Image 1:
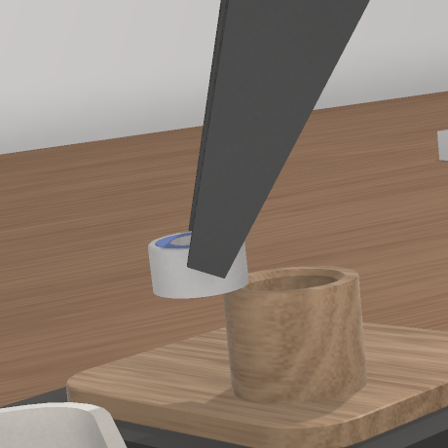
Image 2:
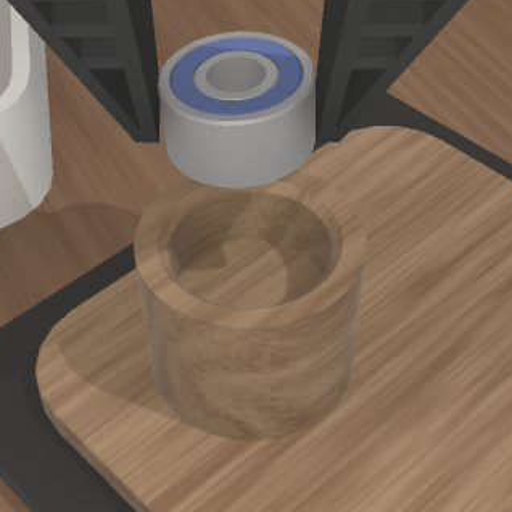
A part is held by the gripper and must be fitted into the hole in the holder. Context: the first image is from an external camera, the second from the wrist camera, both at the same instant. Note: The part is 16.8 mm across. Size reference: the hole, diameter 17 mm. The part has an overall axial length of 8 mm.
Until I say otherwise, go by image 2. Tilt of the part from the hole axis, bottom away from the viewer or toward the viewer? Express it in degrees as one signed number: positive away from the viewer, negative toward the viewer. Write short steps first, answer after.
Bottom at [240, 138]
10 mm back along its center line: [235, 60]
If it were straight, that would be at [238, 61]
The difference has a component of 1.0 px away from the viewer
At about 5.65 px/mm, that's 1.0 / 5.65 = 0.2 mm
Its tail end leans asin(0.2 / 10) = 1° that way, so its bottom points toward the viewer
Final answer: -1
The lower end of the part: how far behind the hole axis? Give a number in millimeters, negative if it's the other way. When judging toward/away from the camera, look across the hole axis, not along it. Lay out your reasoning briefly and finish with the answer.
Image 2: bottom at [240, 138], hole at [249, 239]
Image 1: bottom at [201, 286], hole at [289, 279]
Let g be the gap along the axis, d the offset away from image 2's camera, and s the offset to the right in image 2
s ≈ -0.7 mm
In image 2 it looks 11.2 mm out along the axis: 0.72 g + 0.7 d = 11.2
In image 1 it looks -15.5 mm across the axis (right is positive): -1.0 d - 0.08 s = -15.5
Solving: g = 0.4 mm, d = 15.6 mm
Final answer: 15.6
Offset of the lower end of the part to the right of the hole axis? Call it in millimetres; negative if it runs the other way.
-0.7
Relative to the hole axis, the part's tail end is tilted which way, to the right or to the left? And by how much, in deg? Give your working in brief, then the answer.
Bottom at [240, 138]
10 mm back along its center line: [235, 60]
If it were straight, that would be at [238, 61]
The difference has a component of 3.6 px to the left
At about 9.57 px/mm, that's 3.6 / 9.57 = 0.4 mm
Its tail end leans asin(0.4 / 10) = 2° that way, so its bottom points to the right
Final answer: left, 2 degrees
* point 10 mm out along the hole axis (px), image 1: [284, 223]
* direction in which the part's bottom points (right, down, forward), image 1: [0.12, 0.98, 0.17]
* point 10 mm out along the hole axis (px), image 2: [248, 163]
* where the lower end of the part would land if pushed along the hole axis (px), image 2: [240, 142]
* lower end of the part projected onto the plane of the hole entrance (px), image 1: [201, 288]
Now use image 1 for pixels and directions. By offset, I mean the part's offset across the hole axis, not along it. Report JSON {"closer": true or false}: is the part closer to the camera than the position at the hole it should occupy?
{"closer": true}
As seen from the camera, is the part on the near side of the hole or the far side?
near
